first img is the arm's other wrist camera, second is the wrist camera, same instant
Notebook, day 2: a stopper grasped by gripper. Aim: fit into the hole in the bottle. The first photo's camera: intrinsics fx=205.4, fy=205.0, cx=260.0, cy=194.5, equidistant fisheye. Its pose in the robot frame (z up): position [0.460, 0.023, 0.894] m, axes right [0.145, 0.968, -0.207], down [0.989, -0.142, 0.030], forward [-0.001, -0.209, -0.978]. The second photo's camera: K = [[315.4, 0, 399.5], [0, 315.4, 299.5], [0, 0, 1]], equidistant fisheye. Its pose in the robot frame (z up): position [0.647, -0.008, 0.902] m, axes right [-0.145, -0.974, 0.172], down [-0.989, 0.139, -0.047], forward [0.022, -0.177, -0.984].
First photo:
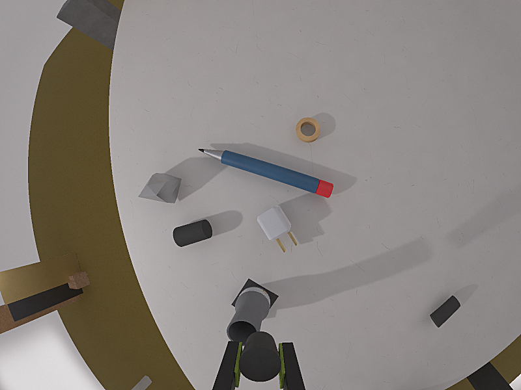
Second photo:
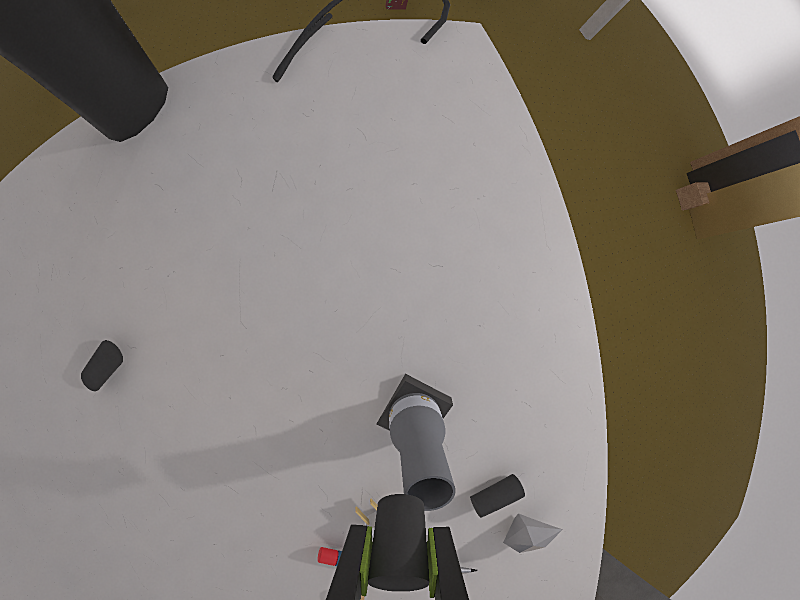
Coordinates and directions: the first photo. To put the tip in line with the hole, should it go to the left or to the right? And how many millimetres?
14 mm left

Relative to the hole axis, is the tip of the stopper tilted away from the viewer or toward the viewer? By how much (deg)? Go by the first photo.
12.9° away

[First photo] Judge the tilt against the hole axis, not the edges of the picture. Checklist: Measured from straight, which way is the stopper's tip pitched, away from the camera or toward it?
The tip is pitched 12.9° away from the camera.

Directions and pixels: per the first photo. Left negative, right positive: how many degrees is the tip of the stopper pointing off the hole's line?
-1.5°

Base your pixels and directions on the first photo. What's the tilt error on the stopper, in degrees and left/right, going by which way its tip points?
1.5° left

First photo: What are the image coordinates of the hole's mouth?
(242, 333)

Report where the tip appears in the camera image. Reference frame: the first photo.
(260, 344)

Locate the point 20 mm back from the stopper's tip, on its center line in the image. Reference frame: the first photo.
(260, 354)

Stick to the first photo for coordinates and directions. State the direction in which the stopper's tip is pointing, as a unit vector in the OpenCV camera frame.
[0.01, 0.38, 0.93]

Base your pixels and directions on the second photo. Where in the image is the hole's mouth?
(430, 494)

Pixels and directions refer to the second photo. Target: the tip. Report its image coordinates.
(400, 505)

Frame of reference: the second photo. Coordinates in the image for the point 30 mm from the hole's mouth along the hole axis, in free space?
(439, 542)

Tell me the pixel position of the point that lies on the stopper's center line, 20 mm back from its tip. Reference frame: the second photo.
(399, 545)

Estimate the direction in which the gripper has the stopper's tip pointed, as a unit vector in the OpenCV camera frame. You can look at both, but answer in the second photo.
[0.02, -0.36, 0.93]

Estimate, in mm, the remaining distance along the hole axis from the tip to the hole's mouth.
10 mm

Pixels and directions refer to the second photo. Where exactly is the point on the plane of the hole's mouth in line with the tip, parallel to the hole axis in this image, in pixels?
(399, 491)

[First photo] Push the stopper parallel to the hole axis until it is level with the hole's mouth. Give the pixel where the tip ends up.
(261, 337)

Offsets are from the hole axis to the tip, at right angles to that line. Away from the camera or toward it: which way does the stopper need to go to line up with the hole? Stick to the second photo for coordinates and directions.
away

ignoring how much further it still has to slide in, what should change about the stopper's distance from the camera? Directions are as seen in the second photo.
make it farther
